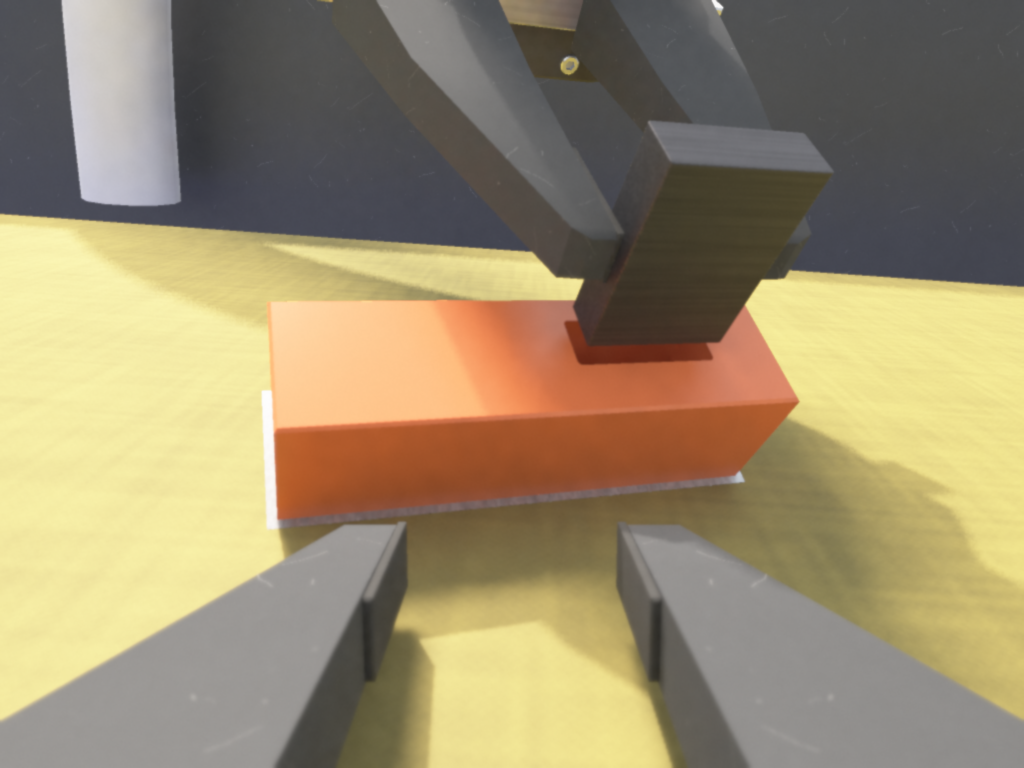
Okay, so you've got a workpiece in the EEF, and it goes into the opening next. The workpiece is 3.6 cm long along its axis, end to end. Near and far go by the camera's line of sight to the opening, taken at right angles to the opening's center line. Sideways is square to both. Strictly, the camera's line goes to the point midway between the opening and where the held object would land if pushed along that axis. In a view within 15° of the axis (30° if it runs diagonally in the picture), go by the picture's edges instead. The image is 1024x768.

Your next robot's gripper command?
It's lined up and straight, so push it straight in.
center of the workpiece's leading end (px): (647, 324)
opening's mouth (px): (639, 340)
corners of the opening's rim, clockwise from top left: (562, 320), (693, 318), (714, 360), (578, 365)
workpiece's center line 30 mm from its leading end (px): (723, 181)
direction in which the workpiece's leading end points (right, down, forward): [-0.22, 0.62, 0.76]
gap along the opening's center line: 4 mm
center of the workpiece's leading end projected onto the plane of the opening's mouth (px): (639, 339)
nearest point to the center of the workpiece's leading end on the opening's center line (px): (647, 325)
